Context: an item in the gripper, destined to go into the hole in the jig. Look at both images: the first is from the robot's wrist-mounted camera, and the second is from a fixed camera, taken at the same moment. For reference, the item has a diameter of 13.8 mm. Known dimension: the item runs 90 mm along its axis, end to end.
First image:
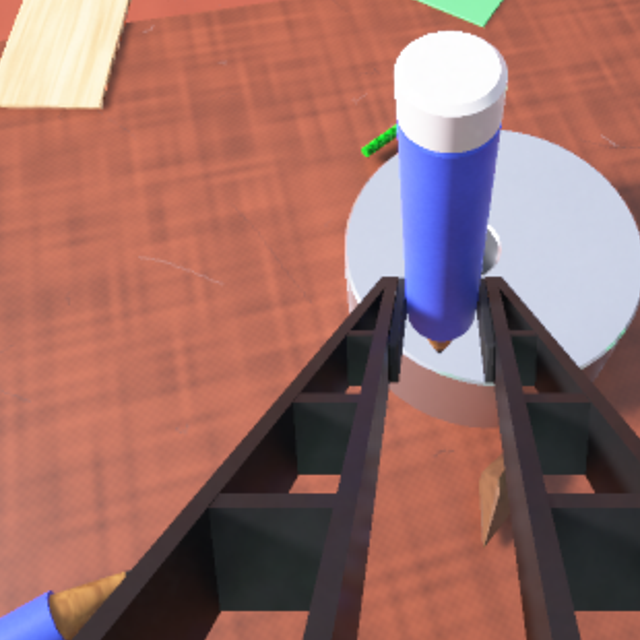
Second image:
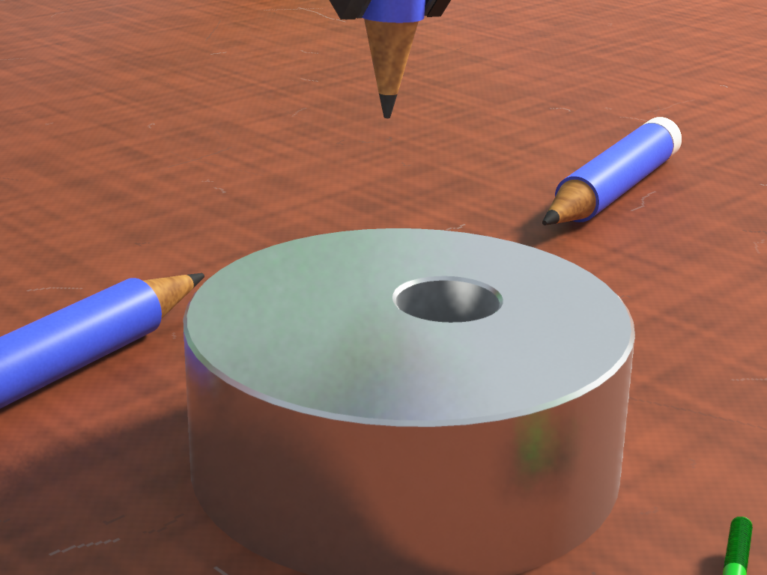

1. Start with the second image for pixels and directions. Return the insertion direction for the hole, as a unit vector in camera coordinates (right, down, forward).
[-0.02, 0.91, 0.41]
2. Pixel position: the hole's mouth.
[447, 298]
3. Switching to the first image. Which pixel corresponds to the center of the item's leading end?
[439, 350]
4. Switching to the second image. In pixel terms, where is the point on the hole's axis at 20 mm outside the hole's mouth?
[451, 203]
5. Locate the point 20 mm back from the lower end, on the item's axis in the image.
[391, 25]
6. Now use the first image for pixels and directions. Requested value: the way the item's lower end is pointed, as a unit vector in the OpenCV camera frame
[-0.02, 0.50, 0.87]
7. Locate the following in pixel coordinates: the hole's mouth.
[463, 246]
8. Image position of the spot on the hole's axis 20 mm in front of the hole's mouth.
[470, 206]
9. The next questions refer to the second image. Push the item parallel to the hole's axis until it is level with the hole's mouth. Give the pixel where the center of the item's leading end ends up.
[385, 219]
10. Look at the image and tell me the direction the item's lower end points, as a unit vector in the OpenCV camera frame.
[-0.04, 0.93, 0.36]
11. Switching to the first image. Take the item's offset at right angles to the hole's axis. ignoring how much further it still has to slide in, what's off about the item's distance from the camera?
it's too close
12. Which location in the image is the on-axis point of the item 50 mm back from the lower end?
[444, 237]
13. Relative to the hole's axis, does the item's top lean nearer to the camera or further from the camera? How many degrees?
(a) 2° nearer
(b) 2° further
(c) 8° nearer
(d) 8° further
a
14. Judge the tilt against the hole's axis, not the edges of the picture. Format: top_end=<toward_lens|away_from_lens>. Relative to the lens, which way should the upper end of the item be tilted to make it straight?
top_end=away_from_lens
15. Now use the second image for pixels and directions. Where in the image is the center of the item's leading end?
[387, 117]
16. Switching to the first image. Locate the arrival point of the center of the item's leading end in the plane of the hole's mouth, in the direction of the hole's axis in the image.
[433, 389]
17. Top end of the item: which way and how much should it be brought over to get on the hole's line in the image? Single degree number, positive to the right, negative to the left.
2°
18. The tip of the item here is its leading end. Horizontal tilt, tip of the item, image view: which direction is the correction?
Left
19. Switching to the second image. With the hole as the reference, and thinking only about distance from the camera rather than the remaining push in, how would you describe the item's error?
Further from the camera than the target
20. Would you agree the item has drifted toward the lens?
No
